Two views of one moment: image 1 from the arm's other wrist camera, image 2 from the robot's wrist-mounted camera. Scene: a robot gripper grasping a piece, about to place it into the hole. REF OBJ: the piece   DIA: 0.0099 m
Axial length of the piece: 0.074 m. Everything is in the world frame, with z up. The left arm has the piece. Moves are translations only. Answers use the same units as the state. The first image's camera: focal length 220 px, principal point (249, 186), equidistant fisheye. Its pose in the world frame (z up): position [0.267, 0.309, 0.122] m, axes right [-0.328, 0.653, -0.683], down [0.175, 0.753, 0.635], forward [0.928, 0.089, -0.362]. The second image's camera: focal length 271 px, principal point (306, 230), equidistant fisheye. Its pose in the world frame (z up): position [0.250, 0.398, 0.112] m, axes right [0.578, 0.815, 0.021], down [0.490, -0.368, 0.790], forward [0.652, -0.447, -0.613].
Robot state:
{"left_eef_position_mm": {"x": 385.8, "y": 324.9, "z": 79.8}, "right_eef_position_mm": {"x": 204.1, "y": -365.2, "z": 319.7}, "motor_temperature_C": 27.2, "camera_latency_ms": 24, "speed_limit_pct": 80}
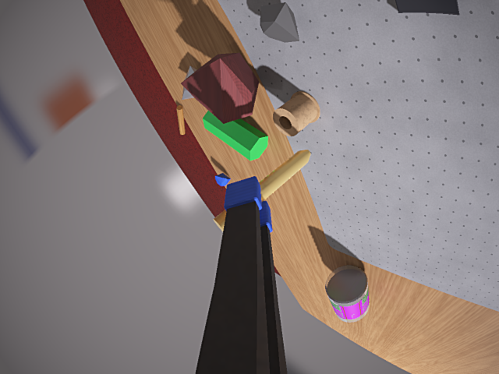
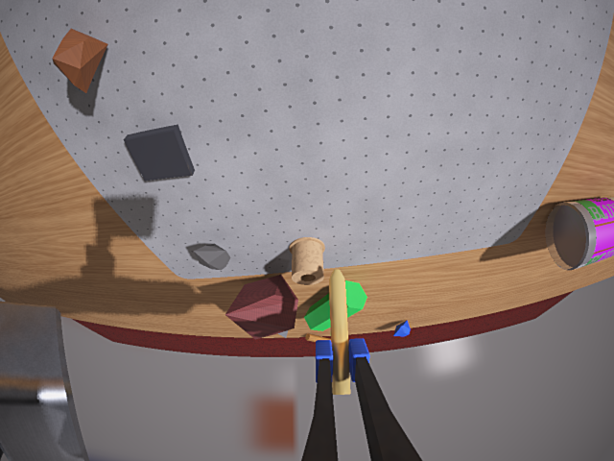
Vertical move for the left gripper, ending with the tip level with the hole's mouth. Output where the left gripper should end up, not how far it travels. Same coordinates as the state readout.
{"x": 385.8, "y": 324.9, "z": 74.8}

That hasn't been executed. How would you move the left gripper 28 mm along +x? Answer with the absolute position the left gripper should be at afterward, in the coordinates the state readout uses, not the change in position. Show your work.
Now at {"x": 385.8, "y": 324.9, "z": 79.8}
Move by {"x": 28.0, "y": 0.0, "z": 0.0}
x: 385.8 + 28.0 = 413.8
y: 324.9 + 0.0 = 324.9
z: 79.8 + 0.0 = 79.8
=> {"x": 413.8, "y": 324.9, "z": 79.8}
